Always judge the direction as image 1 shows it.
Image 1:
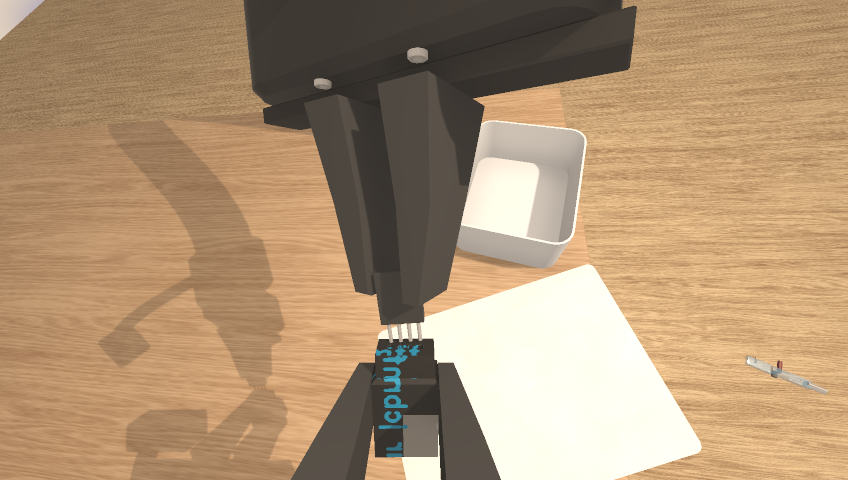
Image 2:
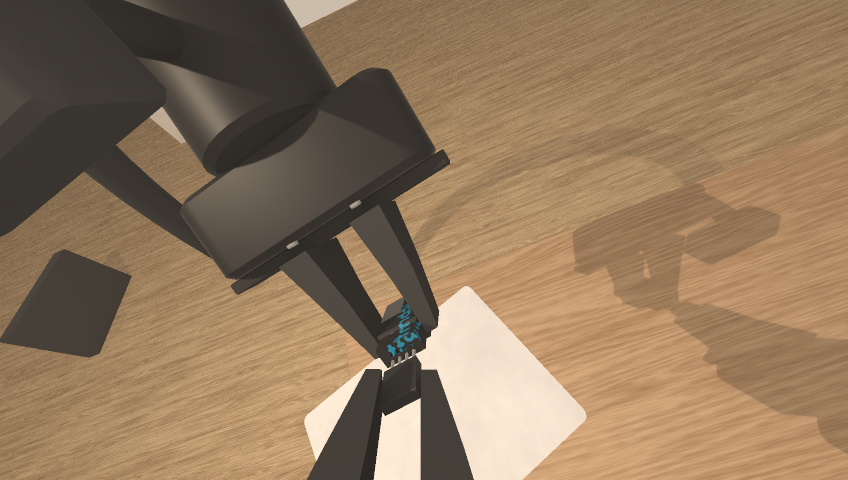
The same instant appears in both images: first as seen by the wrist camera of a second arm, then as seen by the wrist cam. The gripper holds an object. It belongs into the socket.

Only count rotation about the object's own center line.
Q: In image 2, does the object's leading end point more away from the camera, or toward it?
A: away

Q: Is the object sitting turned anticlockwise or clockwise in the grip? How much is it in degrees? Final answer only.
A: 30° anticlockwise

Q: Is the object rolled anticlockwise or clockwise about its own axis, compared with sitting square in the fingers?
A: anticlockwise
